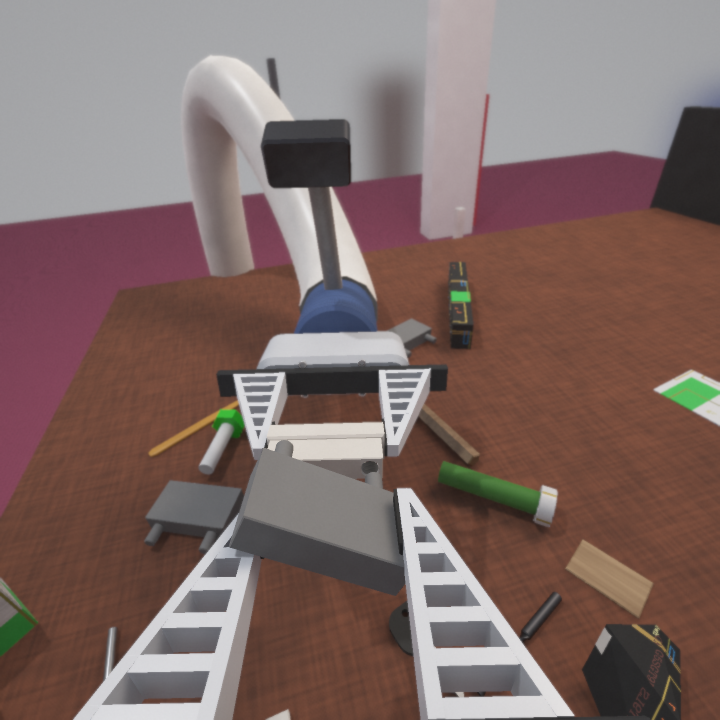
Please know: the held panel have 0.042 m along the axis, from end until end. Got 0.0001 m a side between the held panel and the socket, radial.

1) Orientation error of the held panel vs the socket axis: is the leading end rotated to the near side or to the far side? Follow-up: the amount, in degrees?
1° to the near side
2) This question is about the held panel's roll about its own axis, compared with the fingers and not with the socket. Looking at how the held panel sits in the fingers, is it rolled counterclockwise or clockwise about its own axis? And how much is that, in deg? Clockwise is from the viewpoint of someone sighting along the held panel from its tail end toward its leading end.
27° clockwise
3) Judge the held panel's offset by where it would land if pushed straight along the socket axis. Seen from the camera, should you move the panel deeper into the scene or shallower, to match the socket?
Deeper
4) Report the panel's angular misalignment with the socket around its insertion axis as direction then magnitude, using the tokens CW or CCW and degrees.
CW 27
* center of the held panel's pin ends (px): (330, 462)
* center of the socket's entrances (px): (324, 469)
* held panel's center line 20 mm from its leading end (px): (327, 501)
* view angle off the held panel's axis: 40°
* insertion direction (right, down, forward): [0.00, -0.41, 0.91]
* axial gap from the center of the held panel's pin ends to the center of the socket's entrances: 5.0 mm
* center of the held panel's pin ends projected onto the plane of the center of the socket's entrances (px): (330, 454)
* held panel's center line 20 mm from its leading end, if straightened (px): (327, 500)
